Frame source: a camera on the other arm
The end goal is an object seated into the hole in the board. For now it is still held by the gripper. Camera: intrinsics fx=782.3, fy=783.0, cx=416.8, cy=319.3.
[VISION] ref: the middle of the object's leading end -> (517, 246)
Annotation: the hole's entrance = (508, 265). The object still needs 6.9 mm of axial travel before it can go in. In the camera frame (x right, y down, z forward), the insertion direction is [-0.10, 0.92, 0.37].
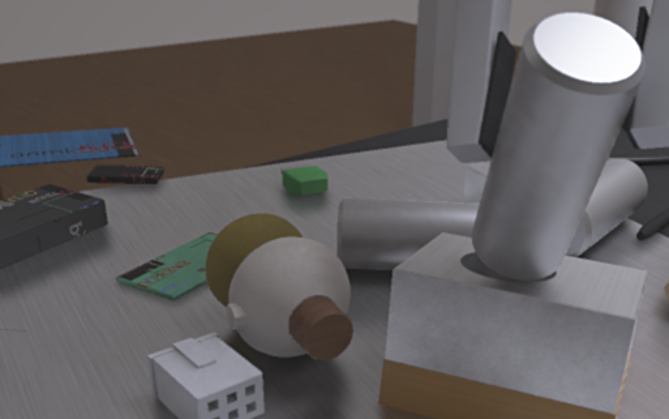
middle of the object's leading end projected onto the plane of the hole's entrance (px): (513, 268)
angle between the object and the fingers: 69 degrees
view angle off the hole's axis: 73 degrees
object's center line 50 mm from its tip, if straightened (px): (543, 74)
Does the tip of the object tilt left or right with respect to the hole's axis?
left
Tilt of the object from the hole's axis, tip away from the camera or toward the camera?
away
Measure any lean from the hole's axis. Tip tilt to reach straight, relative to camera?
33° toward the camera.
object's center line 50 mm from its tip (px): (561, 118)
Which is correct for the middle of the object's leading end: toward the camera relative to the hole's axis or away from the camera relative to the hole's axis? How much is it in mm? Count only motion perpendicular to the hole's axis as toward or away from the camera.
toward, 1.4 mm
